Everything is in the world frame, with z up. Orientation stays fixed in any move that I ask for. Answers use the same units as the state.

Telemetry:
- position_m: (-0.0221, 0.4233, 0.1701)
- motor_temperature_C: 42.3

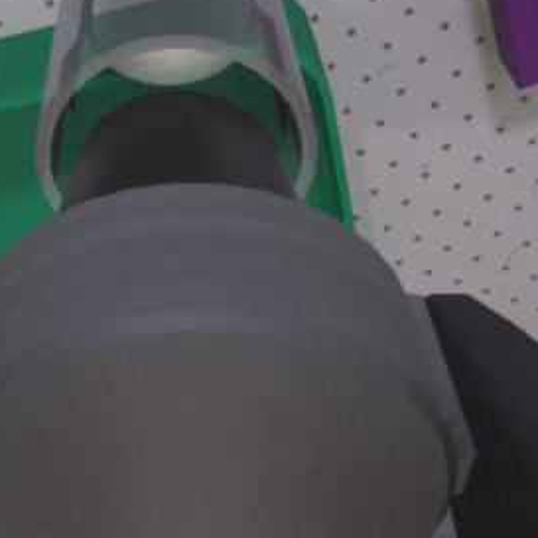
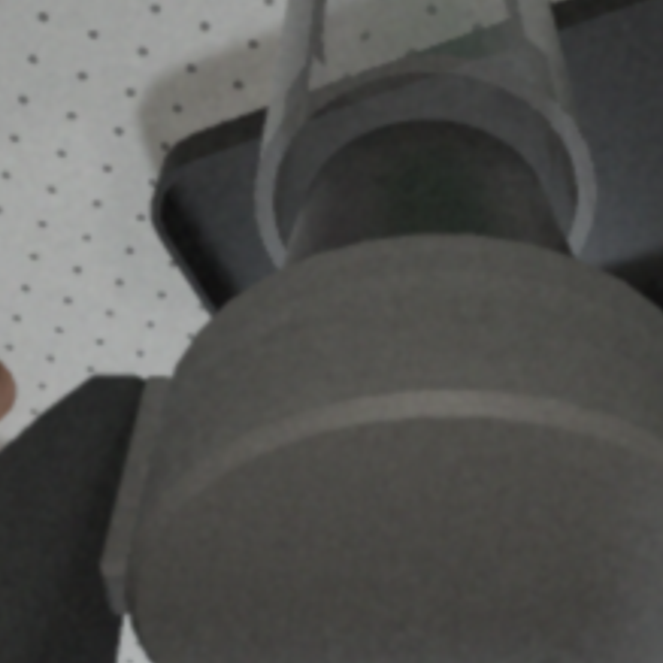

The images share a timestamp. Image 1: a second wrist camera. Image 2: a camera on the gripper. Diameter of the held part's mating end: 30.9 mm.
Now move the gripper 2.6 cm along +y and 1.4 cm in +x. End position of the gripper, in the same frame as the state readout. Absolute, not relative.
(-0.0081, 0.4493, 0.1701)
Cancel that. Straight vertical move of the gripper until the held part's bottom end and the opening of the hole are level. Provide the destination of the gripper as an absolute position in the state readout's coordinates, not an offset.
(-0.0221, 0.4233, 0.1668)
